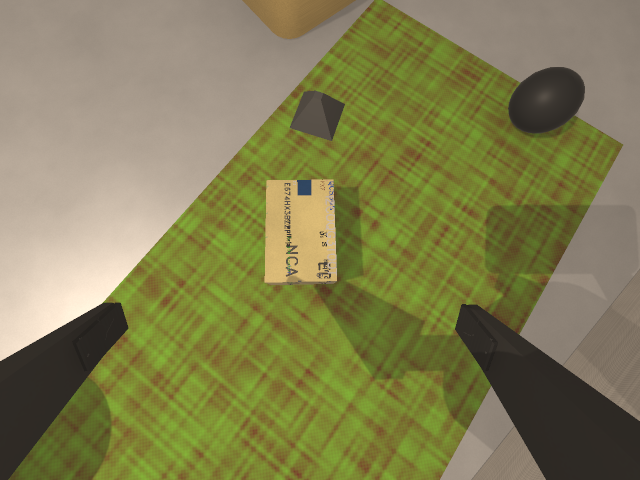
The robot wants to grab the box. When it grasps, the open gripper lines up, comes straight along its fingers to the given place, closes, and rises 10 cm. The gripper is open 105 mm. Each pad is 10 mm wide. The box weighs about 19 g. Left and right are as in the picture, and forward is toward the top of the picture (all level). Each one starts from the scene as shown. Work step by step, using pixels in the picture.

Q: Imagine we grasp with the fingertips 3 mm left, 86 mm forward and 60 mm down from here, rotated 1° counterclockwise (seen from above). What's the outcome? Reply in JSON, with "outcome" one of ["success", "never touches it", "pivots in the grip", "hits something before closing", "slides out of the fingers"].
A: Open fingertips: (209, 158) and (386, 160)
Their height above the table: 38 mm
Way in: clear.
Between the pads: nothing. They close 10 mm to the side of it.
Answer: {"outcome": "never touches it"}

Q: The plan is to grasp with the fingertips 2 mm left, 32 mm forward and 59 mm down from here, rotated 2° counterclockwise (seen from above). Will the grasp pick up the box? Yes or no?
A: Open fingertips: (201, 251) and (392, 246)
Their height above the table: 39 mm
Way in: clear.
Between the pads: nothing. They close 8 mm short of it.
Answer: No

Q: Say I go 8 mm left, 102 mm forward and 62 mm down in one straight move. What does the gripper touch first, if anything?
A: Path of the gripper's tip: (293, 315) to (289, 137)
Height above the table: 98 mm to 36 mm
Nothing is in the way.
Answer: Nothing

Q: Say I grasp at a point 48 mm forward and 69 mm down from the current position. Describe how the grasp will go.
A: Open fingertips: (214, 224) and (391, 226)
Their height above the table: 29 mm
Way in: clear.
The fingers overlap it by 4 mm from their tips.
Width at the pads: 41 mm
Once gripped, the pads press on it head-on.
Weight: about 19 g
Center of mass: (301, 234)
The pads can hold that.
Answer: It's held firmly, and lifts cleanly.
